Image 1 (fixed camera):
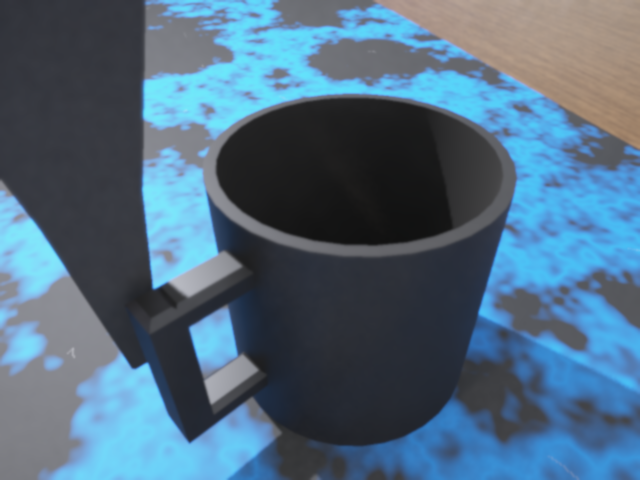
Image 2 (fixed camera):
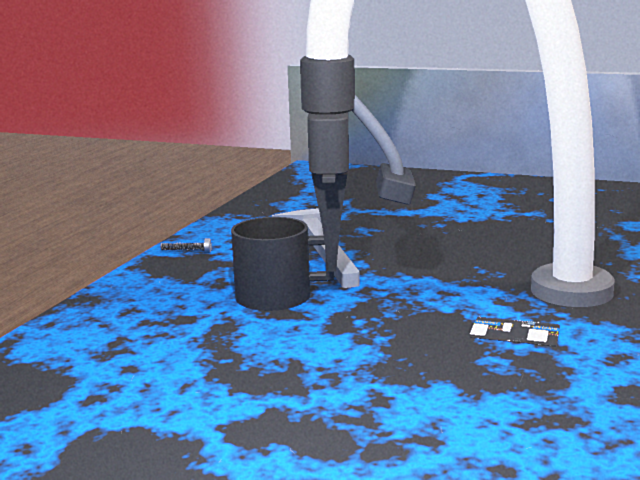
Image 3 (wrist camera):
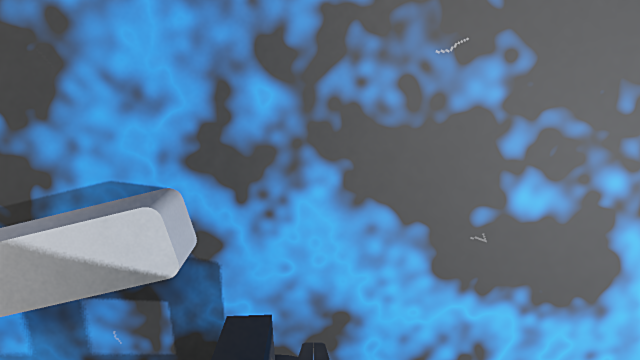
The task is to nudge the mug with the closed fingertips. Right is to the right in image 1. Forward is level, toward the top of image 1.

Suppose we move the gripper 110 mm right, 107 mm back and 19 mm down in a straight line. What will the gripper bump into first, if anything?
The mug
